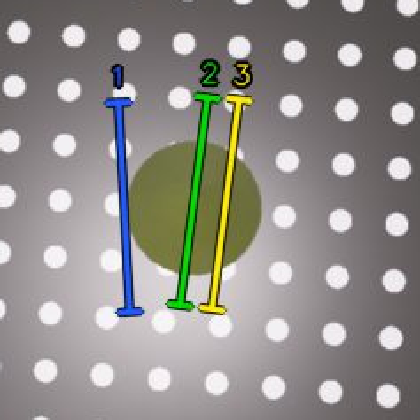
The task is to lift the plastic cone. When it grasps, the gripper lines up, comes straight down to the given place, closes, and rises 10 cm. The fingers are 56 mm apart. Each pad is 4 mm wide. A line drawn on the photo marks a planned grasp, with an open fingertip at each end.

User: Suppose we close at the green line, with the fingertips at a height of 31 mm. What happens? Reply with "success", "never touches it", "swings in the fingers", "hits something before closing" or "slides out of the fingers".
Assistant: success
